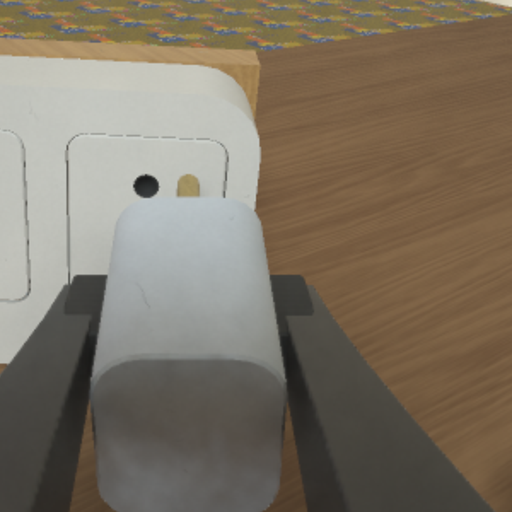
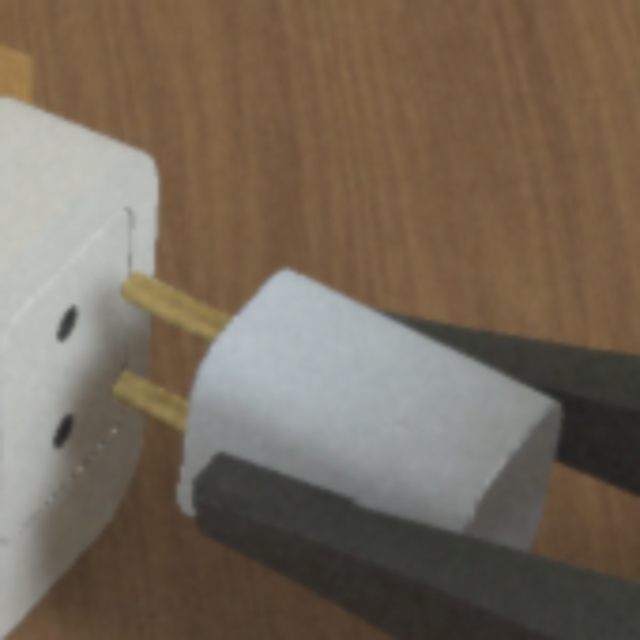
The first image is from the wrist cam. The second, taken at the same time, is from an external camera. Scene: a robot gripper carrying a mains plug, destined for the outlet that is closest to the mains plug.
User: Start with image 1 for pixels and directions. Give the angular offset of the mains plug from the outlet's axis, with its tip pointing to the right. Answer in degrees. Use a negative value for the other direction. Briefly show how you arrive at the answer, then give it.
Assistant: Tip at (188, 223)
50 mm back along its center line: (188, 395)
If it were straight, that would be at (193, 377)
The difference has a component of 4.0 px to the left
At about 6.73 px/mm, that's 4.0 / 6.73 = 0.6 mm
Its back end leans asin(0.6 / 50) = 1° that way, so its tip points to the right
=> 1
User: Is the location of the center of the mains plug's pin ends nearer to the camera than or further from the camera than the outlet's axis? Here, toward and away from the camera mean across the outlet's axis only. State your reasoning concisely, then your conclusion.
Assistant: Image 1: tip at (188, 223), outlet at (144, 227)
Image 2: tip at (122, 334), outlet at (65, 378)
Let g be the gap along the axis, d the offset away from image 1's camera, and s the offset to the right in image 1
s ≈ 9.0 mm
In image 1 it looks -1.5 mm out along the axis: 0.46 g + 0.89 d - 0.05 s = -1.5
In image 2 it looks 4.8 mm out along the axis: 0.92 g + 0.28 d + 0.27 s = 4.8
Solving: g = 3.5 mm, d = -3.0 mm
=> Nearer
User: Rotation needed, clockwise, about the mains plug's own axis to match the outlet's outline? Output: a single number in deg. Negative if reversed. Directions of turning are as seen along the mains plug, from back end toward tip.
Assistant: 3
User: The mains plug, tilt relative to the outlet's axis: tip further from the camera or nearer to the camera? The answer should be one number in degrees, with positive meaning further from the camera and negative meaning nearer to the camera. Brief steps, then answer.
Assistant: If it were straight, the mains plug would be seen about 27° from end-on
It's seen about 31° from end-on
Its back end leans 31 - 27 = 4° further from the camera, so its tip points nearer to the camera
=> -4
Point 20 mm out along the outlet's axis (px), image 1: (140, 276)
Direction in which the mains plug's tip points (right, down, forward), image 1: [0.02, -0.53, 0.85]
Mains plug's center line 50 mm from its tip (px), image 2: (439, 494)
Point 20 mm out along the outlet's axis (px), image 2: (191, 433)
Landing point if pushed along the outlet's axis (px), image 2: (101, 324)
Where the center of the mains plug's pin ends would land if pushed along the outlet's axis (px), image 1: (188, 216)
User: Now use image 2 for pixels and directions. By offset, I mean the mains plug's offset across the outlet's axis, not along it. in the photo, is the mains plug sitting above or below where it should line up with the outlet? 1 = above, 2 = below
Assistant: 1
